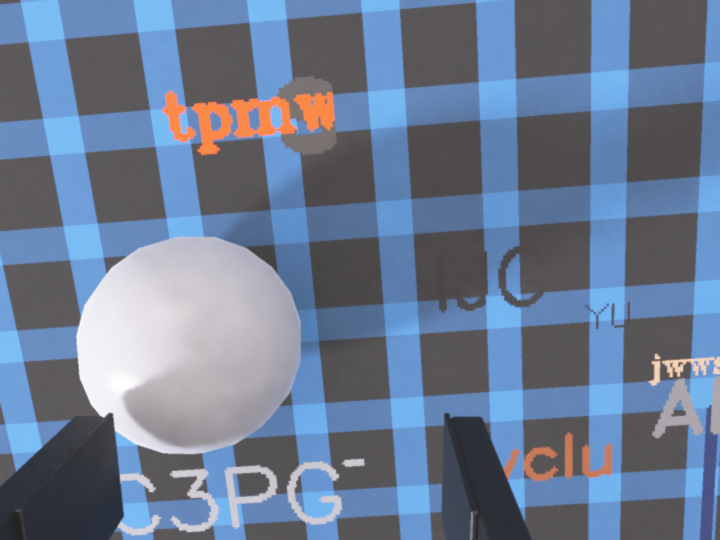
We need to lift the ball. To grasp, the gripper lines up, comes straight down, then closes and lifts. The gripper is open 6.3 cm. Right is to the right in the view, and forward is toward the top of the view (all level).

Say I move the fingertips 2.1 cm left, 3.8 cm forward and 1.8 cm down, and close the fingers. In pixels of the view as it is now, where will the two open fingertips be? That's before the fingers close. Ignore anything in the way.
[42, 255] and [338, 254]

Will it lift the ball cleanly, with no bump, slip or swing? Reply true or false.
false

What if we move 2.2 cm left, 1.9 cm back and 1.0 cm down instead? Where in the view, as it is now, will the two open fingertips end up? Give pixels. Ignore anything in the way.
[44, 517] and [331, 518]

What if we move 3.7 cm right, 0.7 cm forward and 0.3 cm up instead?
[303, 442] and [643, 442]

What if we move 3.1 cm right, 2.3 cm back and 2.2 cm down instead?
[296, 502] and [560, 503]
